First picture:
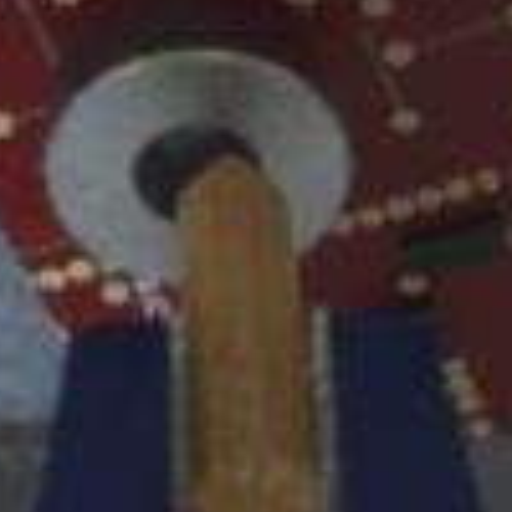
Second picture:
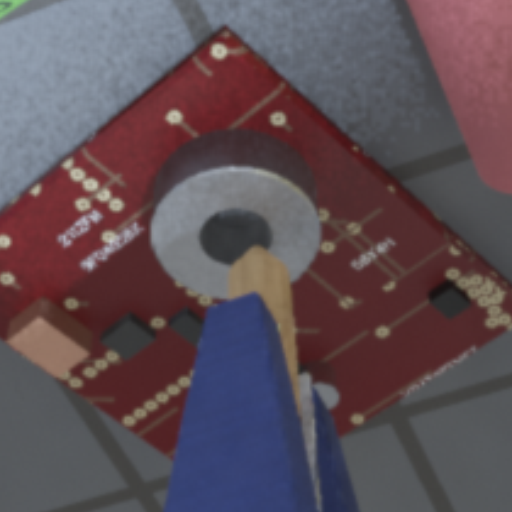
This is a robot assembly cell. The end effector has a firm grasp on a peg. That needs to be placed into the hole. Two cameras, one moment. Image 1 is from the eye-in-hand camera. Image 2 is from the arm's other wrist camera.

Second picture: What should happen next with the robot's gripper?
Tilt the peg's tail end 2° toward the camera, pivoting on its leading end. Move the peg 2.9 mm left and 1.3 mm toward the camera. Then push it straight in.
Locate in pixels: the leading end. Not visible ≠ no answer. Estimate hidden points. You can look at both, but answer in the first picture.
x=228, y=166
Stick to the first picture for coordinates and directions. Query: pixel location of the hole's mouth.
x=197, y=175
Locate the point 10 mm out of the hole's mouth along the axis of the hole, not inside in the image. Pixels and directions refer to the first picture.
x=199, y=268
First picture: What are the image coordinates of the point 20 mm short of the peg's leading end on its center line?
x=247, y=364
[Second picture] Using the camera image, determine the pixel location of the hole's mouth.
x=235, y=237
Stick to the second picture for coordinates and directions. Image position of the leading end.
x=257, y=251
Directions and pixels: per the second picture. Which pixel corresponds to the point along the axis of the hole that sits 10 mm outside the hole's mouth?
x=236, y=288
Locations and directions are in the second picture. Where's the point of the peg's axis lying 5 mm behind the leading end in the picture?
x=258, y=278
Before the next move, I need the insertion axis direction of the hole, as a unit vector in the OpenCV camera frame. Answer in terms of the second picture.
[0.00, -0.51, 0.86]
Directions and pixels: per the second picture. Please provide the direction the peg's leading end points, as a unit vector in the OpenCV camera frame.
[-0.02, -0.54, 0.84]
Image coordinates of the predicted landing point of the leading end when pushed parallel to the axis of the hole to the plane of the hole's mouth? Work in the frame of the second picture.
x=256, y=244
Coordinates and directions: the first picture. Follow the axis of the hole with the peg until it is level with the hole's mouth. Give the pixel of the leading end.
x=227, y=153
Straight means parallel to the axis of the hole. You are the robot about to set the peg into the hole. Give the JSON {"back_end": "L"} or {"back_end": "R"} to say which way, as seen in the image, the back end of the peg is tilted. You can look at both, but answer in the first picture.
{"back_end": "R"}
